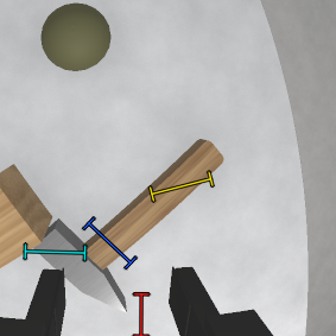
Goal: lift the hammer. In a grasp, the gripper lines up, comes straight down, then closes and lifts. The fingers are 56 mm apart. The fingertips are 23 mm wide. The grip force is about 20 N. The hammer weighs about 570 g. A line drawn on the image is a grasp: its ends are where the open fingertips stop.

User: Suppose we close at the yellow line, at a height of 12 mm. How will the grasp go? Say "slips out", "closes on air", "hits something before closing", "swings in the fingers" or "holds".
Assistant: hits something before closing
